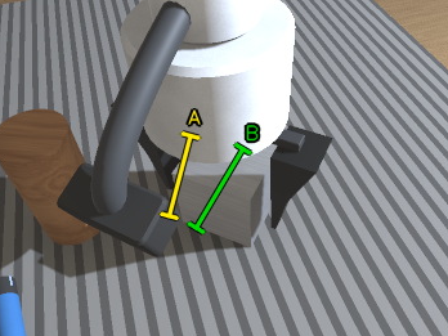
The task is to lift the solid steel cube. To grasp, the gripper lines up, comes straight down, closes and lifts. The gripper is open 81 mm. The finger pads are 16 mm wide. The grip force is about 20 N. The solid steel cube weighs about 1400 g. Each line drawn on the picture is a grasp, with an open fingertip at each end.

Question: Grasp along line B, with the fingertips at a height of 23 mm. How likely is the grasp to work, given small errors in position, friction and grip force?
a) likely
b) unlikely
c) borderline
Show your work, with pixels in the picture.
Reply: Open fingertips: (196, 227) and (242, 148)
Way in: clear.
The fingers overlap it by 33 mm from their tips.
Width at the pads: 56 mm
Once gripped, the pads press on it head-on.
Weight: about 1400 g
Center of mass: (230, 183), 7 mm horizontally from the middle of where it's gripped
The pads can hold that.
Answer: a
